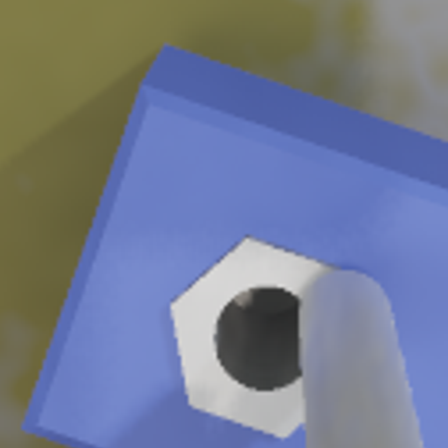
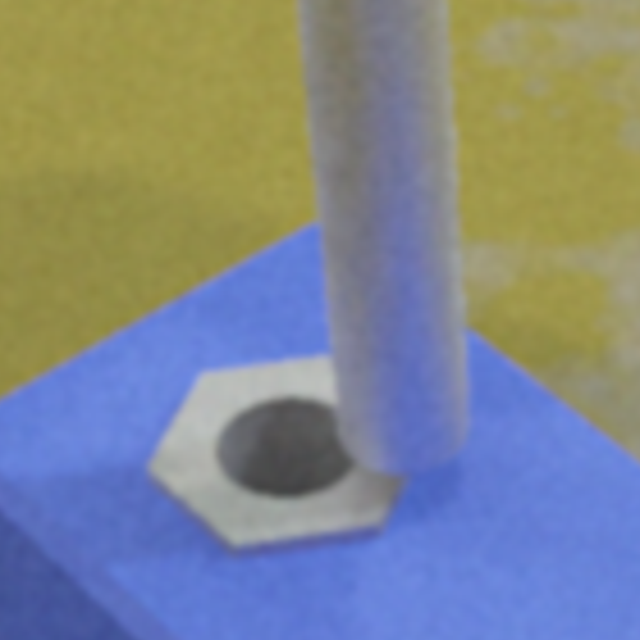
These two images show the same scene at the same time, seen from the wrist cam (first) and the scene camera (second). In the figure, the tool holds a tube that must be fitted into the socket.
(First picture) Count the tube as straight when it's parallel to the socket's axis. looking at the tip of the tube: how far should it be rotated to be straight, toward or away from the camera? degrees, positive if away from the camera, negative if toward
+2°
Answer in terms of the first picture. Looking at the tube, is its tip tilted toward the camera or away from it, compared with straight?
toward
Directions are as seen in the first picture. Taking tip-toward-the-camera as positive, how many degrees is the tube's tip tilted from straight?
2 degrees
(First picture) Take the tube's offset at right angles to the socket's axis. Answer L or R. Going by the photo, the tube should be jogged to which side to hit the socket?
L
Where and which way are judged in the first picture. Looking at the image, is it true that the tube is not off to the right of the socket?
No
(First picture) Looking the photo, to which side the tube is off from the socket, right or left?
Right
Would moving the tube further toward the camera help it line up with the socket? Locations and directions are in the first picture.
No
